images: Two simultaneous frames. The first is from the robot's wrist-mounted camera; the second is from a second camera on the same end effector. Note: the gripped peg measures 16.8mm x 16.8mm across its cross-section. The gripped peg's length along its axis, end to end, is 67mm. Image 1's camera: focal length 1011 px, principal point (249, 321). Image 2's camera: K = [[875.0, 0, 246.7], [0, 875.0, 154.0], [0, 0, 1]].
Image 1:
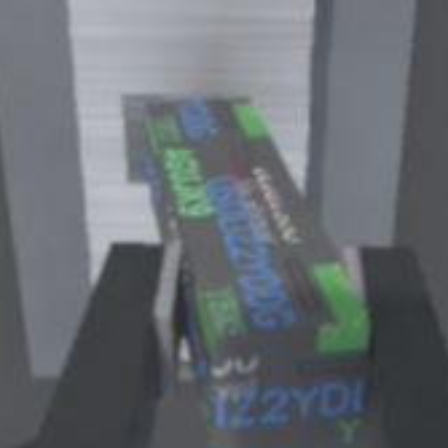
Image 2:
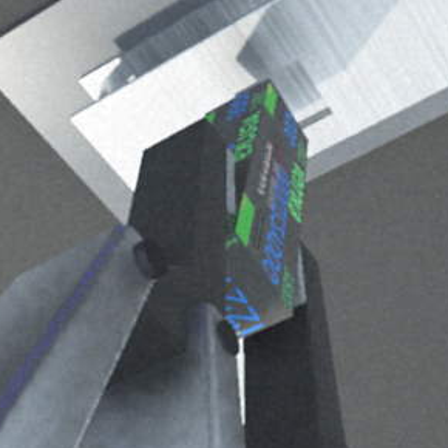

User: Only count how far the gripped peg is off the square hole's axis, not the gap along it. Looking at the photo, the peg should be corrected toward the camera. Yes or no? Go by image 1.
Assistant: No

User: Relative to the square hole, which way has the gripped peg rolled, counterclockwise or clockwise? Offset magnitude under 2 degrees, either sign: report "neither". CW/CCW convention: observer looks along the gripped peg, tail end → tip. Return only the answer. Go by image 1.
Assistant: neither

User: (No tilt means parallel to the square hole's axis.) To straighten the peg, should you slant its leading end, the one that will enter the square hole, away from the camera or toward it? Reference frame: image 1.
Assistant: toward

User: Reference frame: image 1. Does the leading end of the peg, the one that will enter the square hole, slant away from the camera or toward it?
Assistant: away

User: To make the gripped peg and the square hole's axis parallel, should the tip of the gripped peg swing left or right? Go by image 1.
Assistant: right

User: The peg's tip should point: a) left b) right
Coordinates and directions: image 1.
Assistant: b
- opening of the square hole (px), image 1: (172, 141)
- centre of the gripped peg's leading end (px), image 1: (199, 149)
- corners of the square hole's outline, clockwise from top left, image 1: (121, 93), (221, 95), (221, 186), (127, 184)
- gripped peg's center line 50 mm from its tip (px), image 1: (259, 310)
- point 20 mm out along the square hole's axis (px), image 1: (162, 191)
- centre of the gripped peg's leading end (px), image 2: (257, 126)
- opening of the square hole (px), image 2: (283, 104)
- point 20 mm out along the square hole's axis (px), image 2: (288, 151)
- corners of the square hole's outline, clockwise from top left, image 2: (233, 94), (297, 59), (333, 113), (271, 145)
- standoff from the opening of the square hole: 13.4 mm
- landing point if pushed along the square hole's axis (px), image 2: (255, 95)
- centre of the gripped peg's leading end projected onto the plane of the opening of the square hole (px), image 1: (203, 118)

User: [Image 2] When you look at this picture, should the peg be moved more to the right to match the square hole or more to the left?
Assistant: right

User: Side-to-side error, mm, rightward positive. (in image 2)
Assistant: -6.5 mm

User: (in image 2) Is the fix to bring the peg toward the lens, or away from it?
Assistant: Away from the lens, 2.8 mm.

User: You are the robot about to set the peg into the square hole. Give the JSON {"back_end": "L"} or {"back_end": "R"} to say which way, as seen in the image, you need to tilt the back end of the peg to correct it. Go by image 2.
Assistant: {"back_end": "R"}

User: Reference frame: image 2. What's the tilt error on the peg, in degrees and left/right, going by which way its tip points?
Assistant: 6° right
